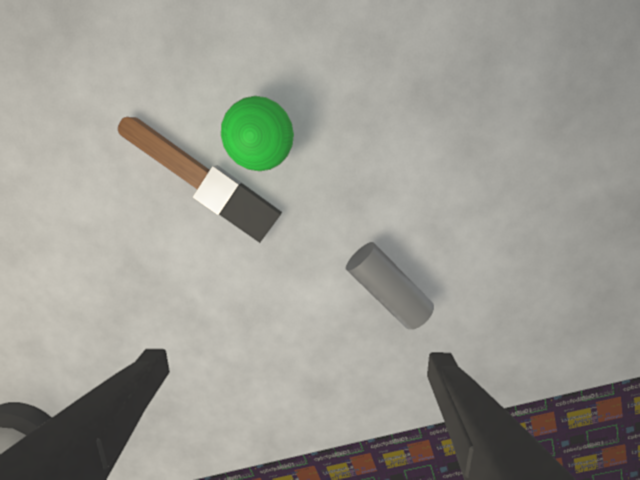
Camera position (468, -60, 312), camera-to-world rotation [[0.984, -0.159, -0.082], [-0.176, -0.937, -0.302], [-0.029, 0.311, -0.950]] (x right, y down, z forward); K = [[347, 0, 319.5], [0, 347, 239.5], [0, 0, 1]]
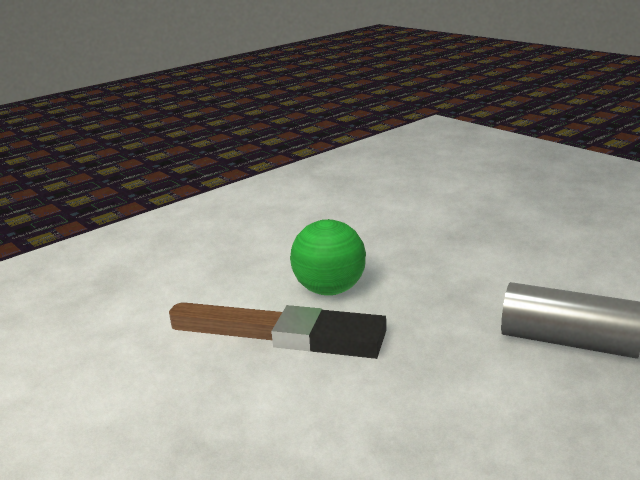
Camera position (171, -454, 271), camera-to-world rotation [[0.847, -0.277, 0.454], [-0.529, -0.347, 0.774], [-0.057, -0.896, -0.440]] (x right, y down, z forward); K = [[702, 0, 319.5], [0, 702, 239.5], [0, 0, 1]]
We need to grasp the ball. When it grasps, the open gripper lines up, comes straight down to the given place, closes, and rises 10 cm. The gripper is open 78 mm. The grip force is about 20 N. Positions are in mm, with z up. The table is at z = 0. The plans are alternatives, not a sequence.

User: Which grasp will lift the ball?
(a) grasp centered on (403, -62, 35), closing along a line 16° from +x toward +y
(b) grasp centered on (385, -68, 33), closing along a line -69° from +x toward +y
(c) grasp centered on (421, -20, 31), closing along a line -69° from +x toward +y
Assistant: (a)

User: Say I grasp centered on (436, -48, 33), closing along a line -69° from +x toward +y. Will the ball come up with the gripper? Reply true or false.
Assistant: false

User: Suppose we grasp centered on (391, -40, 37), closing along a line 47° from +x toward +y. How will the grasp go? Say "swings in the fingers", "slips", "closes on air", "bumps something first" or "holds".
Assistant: slips

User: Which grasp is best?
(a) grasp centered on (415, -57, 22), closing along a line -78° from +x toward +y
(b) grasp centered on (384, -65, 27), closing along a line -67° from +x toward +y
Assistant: (a)
